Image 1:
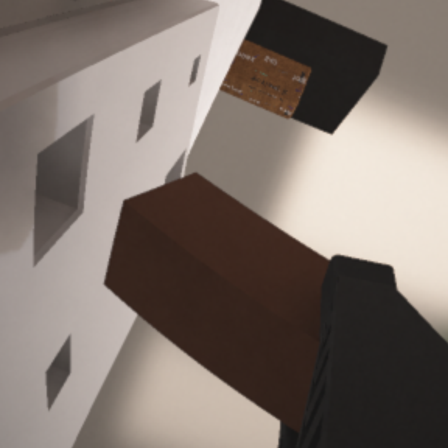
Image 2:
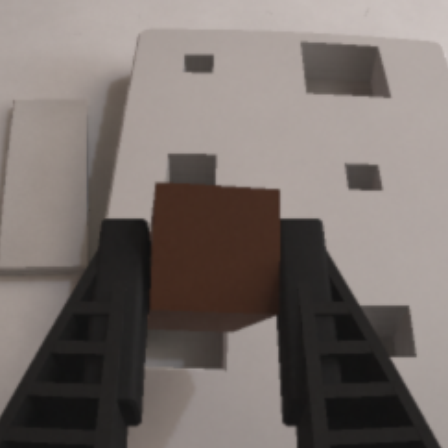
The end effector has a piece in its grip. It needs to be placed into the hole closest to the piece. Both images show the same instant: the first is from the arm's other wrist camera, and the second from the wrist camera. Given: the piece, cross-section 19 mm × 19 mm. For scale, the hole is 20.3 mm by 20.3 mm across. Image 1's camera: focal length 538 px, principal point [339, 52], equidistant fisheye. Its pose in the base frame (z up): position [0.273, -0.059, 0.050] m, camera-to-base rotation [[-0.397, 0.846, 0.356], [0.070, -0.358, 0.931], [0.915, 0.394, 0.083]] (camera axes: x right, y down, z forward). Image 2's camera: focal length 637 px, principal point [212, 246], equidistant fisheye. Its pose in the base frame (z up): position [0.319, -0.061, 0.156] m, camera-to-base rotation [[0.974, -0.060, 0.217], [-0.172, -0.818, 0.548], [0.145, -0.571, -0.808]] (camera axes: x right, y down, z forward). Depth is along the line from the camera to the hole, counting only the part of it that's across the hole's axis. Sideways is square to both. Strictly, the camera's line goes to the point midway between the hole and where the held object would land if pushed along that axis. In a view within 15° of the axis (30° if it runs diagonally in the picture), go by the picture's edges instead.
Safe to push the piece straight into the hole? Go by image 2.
No. Tilt the piece's rear end 5 degrees left and 25 degrees away from the camera, pivoting on its leading end. Shift the piece 2.8 mm left and 0.6 mm towards the camera. Then slide it straight in.
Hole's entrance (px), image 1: [63, 187]
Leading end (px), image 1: [149, 227]
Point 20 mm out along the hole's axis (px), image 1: [166, 222]
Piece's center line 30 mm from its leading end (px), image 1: [288, 328]
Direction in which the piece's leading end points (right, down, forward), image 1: [-0.84, -0.43, 0.33]
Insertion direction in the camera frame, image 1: [-0.96, -0.26, -0.06]
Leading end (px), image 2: [190, 286]
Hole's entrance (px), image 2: [181, 327]
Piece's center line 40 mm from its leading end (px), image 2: [212, 254]
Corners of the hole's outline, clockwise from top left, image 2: [142, 290], [224, 292], [222, 367], [135, 364]
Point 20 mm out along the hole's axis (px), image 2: [177, 282]
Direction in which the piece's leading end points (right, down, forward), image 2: [-0.12, 0.19, 0.97]
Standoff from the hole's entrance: 17.0 mm
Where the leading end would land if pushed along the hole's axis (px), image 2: [192, 324]
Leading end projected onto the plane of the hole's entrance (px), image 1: [64, 198]
